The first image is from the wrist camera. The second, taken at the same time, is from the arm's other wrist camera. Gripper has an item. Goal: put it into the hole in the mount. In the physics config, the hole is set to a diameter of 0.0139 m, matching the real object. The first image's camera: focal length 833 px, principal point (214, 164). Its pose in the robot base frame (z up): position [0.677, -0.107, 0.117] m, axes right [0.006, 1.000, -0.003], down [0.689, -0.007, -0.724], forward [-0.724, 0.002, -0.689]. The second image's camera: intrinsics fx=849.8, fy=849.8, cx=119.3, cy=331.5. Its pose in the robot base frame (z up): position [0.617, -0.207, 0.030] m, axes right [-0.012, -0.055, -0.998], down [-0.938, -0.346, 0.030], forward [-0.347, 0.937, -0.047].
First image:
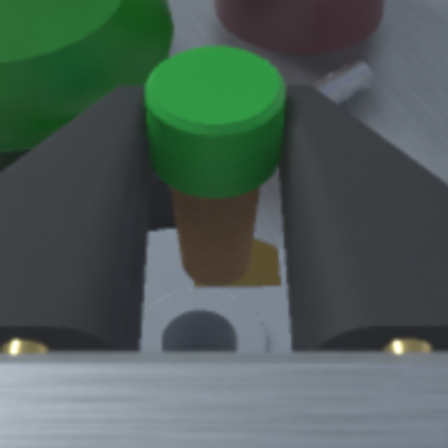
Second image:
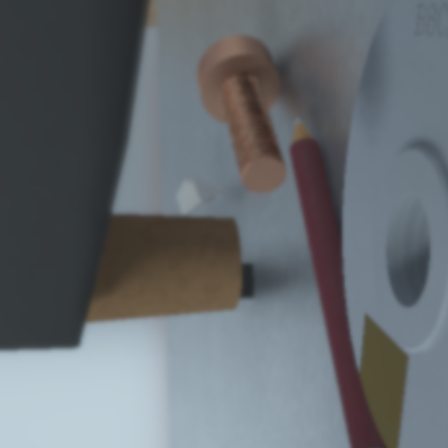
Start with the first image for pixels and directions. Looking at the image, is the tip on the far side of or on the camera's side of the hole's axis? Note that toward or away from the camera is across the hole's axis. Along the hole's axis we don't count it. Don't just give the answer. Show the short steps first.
The first image: tip at (215, 259), hole at (199, 341)
The second image: tip at (233, 263), hole at (406, 250)
Let g be the gap along the axis, d the offset away from the first image's camera, and s the offset to the right in the first image
s ≈ 3.0 mm
In the first image it looks 13.2 mm out along the axis: 0.57 g + 0.82 d - 0.01 s = 13.2
In the second image it looks 20.4 mm out along the axis: 0.93 g + 0.09 d + 0.35 s = 20.4
Solving: g = 20.6 mm, d = 1.8 mm
Answer: far side
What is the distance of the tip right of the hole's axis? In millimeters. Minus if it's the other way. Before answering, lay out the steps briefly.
Tip at (215, 259), hole at (199, 341)
Gap along the axis ≈ 20.5 mm
Pushed straight in, it lands at (216, 332)
Its miss has a component of 16.5 px right
Scale that way ≈ 5.51 px/mm
Offset = 16.5 / 5.51 = 3.0 mm
Answer: +3.0
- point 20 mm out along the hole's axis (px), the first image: (197, 271)
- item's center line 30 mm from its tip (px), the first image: (215, 121)
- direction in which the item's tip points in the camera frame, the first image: [0.00, 0.72, 0.69]
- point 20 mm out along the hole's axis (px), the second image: (242, 254)
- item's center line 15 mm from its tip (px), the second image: (111, 267)
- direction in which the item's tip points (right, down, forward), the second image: [1.00, -0.03, 0.05]
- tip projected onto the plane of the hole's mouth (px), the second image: (396, 259)
